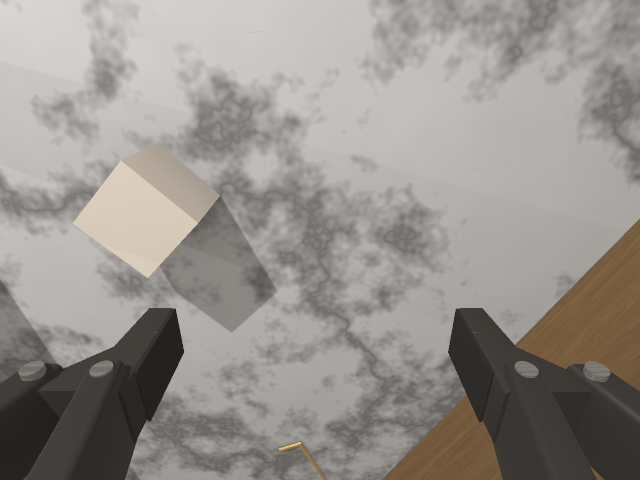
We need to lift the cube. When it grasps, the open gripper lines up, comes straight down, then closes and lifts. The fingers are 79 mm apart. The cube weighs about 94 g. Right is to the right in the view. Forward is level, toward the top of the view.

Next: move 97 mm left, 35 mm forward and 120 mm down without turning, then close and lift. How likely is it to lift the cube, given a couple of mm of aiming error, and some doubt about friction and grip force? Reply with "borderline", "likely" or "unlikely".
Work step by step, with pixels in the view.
Open fingertips: (68, 137) and (212, 137)
Their height above the table: 21 mm
Way in: clear.
The fingers overlap it by 25 mm from their tips.
They only catch its edge, so the first finger pushes it aside.
Answer: unlikely

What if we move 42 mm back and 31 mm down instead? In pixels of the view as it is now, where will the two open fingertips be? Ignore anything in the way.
(222, 363) and (413, 363)

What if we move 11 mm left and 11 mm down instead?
(157, 308) and (405, 308)
